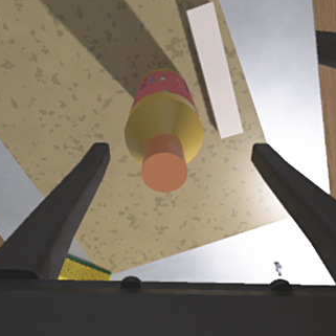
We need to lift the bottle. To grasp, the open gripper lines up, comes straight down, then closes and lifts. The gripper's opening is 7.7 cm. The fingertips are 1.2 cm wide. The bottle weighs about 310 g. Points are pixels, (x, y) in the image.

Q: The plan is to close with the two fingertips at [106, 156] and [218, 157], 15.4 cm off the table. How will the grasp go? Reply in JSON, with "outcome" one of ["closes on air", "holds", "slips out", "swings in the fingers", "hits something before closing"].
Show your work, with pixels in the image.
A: Way in: clear.
The fingers overlap it by 2.4 cm from their tips.
Width at the pads: 2.7 cm
Once gripped, the pads press on it head-on.
Weight: about 310 g
Center of mass: [163, 114], 0.3 cm horizontally from the middle of where it's gripped
The pads can hold that.
Answer: {"outcome": "holds"}
